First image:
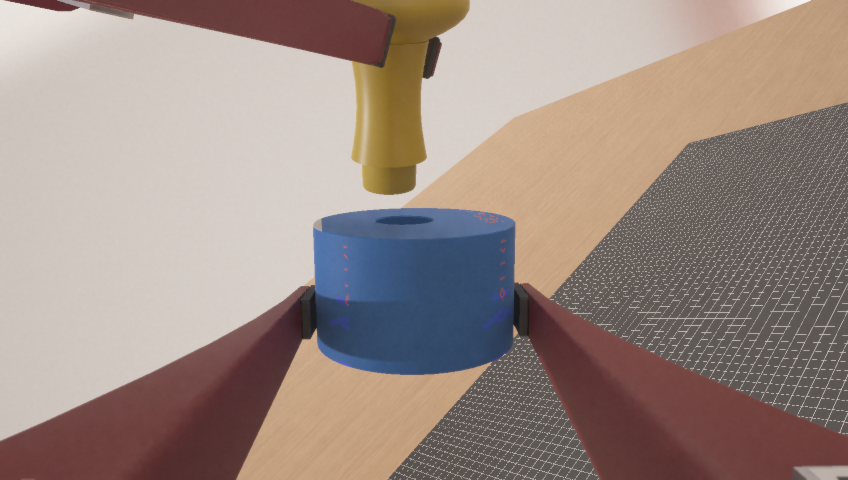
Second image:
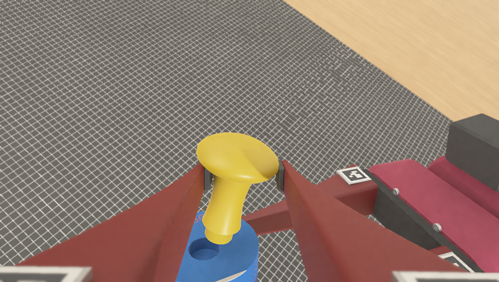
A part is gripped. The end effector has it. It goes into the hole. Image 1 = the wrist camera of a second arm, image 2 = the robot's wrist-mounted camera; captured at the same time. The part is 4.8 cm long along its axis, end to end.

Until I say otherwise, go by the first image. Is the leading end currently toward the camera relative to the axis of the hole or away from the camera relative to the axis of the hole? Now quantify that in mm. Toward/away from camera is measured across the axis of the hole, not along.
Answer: toward, 5.9 mm

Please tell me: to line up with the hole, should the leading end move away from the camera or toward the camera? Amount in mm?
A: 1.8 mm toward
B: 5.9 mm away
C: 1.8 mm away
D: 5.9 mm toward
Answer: B

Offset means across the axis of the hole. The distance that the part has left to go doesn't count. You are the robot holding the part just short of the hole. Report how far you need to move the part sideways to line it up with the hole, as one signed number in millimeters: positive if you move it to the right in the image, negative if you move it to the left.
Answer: +3.4 mm

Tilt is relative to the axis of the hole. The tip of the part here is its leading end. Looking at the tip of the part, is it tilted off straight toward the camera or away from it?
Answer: Away

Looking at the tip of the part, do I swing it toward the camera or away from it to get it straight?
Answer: Toward
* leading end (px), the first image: (389, 186)
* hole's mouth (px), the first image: (404, 219)
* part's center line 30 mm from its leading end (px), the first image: (388, 55)
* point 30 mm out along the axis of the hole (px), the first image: (402, 96)
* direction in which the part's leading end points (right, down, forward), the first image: [-0.01, 0.92, 0.39]
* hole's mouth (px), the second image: (204, 248)
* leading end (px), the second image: (218, 235)
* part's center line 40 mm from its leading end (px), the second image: (238, 157)
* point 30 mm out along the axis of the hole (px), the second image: (202, 195)
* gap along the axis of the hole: 9.0 mm
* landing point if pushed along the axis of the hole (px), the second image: (218, 250)
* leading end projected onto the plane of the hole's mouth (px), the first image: (389, 223)
